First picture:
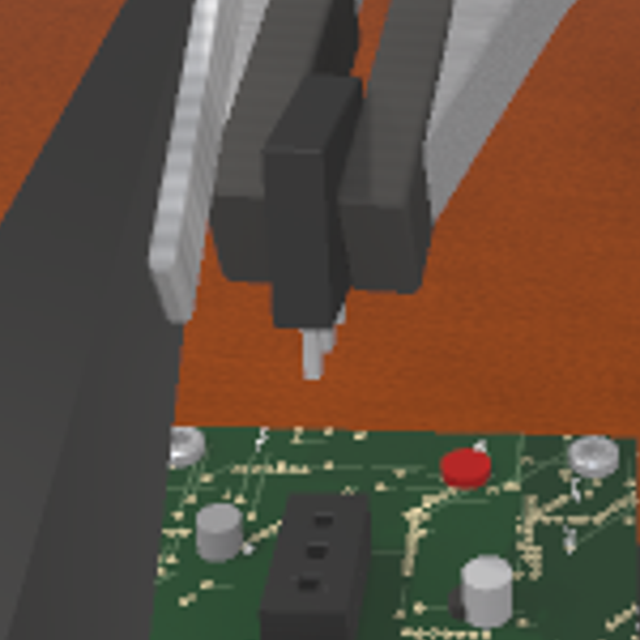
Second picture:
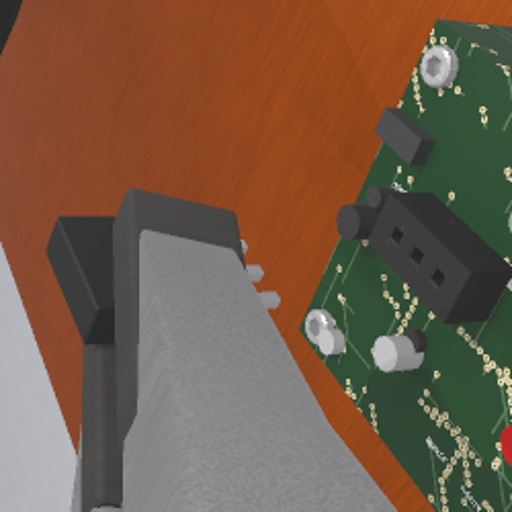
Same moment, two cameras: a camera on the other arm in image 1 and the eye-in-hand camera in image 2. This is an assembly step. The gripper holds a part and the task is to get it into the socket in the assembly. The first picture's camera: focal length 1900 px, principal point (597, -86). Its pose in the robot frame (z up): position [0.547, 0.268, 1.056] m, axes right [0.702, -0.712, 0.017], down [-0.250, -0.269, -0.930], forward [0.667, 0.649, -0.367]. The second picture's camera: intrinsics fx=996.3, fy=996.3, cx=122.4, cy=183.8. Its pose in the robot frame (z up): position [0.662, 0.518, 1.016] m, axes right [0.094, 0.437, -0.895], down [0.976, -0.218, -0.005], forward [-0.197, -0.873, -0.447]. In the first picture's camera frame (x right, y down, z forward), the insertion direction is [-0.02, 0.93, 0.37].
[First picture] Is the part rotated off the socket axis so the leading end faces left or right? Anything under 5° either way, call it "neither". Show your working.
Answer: Leading end at (325, 347)
20 mm back along its center line: (316, 181)
If it were straight, that would be at (319, 180)
The difference has a component of 2.1 px left
At about 9.95 px/mm, that's 2.1 / 9.95 = 0.2 mm
Its back end leans asin(0.2 / 20) = 1° that way, so its leading end points right
So: neither
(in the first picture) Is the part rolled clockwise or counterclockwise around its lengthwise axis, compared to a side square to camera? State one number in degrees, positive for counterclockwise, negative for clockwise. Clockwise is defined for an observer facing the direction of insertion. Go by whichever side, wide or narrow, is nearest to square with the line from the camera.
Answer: -16
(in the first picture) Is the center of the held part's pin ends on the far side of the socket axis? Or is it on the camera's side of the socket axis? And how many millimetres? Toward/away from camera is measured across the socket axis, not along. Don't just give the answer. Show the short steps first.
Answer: The first picture: leading end at (325, 347), socket at (316, 549)
The second picture: leading end at (259, 273), socket at (415, 256)
Let g be the gap along the axis, d the offset away from the first picture's camera, and s the offset to the right in the first picture
s ≈ 2.0 mm
In the first picture it looks 20.2 mm out along the axis: 0.77 g + 0.64 d = 20.2
In the second picture it looks 20.4 mm out along the axis: 0.73 g - 0.6 d + 0.33 s = 20.4
Solving: g = 26.6 mm, d = -0.5 mm
So: 0.5 mm to the camera's side
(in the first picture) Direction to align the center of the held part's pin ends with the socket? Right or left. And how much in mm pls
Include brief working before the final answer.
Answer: Leading end at (325, 347), socket at (316, 549)
Gap along the axis ≈ 26.6 mm
Pushed straight in, it lands at (334, 550)
Its miss has a component of 18.0 px right
Scale that way ≈ 9.16 px/mm
Offset = 18.0 / 9.16 = 2.0 mm
So: 2.0 mm left
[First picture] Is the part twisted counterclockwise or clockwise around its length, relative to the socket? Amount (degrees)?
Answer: 6° clockwise
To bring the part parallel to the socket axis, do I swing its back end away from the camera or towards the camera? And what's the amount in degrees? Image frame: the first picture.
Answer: 0°
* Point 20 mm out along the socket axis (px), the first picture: (309, 398)
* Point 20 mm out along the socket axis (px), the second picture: (304, 260)
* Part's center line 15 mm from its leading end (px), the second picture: (162, 275)
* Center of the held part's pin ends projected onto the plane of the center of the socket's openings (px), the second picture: (410, 266)
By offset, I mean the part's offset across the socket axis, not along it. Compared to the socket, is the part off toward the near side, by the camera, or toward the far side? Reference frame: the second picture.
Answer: Toward the far side, 1.3 mm.
